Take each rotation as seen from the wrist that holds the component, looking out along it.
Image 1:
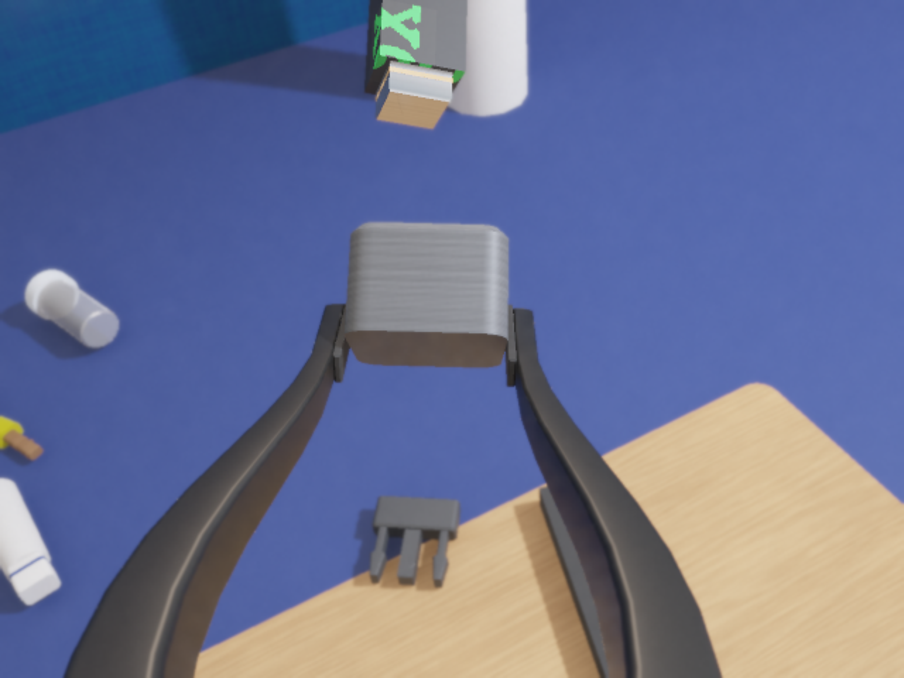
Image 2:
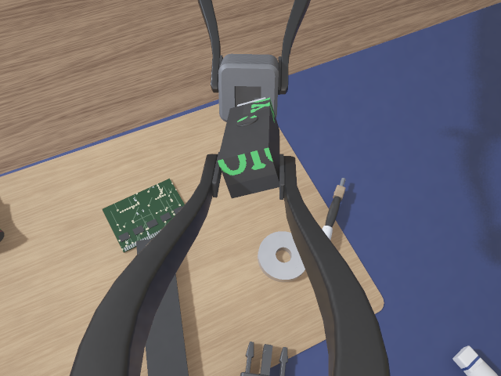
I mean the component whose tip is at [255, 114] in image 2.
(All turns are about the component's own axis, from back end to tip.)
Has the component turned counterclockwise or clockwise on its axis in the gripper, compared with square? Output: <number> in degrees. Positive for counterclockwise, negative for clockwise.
17.3

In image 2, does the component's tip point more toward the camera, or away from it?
away

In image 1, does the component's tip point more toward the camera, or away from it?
toward
